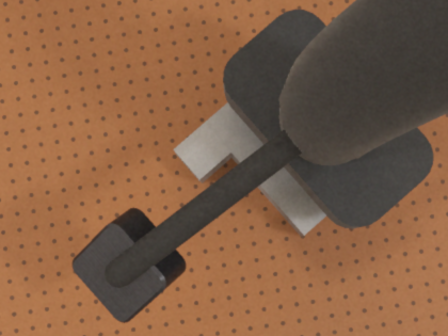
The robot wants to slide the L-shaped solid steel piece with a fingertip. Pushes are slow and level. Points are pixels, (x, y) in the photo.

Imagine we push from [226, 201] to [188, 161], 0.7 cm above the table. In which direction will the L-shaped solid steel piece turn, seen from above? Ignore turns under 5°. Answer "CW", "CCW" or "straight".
CW
